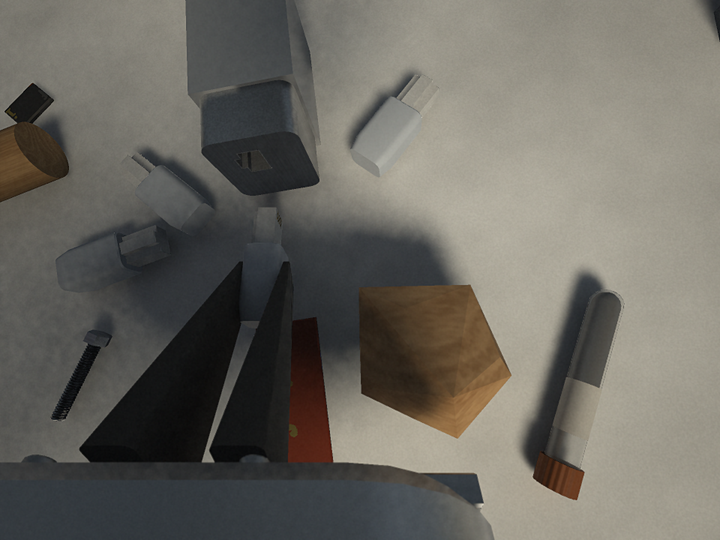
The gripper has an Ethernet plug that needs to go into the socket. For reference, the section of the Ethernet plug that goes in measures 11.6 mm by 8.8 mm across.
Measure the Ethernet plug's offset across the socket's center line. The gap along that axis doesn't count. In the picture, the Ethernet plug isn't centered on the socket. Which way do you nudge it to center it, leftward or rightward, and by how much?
Leftward, 4 mm
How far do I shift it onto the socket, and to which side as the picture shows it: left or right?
4 mm to the left
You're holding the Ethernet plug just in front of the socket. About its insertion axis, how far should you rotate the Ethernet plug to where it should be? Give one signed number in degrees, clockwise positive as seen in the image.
-7°
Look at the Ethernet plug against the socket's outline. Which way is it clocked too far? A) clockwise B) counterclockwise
A
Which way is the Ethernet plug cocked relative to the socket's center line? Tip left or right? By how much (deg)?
8 degrees right
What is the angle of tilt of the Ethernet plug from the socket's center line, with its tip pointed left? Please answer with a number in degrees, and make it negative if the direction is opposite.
-8
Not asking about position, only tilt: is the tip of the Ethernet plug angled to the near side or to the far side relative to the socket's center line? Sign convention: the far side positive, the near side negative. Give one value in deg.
+4
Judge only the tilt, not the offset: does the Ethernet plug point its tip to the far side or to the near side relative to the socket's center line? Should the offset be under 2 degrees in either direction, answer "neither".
far side
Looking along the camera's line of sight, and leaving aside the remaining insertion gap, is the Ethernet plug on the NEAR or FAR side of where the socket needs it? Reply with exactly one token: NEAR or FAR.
FAR
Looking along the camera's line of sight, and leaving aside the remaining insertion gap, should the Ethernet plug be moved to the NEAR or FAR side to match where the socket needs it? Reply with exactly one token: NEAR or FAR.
NEAR
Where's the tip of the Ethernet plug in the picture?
(271, 214)
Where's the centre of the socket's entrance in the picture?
(254, 161)
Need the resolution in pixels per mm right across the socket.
2.9
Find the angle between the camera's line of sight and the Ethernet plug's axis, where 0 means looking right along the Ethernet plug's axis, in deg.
63
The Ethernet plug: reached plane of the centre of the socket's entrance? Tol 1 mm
no
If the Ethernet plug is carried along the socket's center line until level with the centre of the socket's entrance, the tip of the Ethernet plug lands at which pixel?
(268, 178)
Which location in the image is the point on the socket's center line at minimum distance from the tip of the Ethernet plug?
(257, 200)
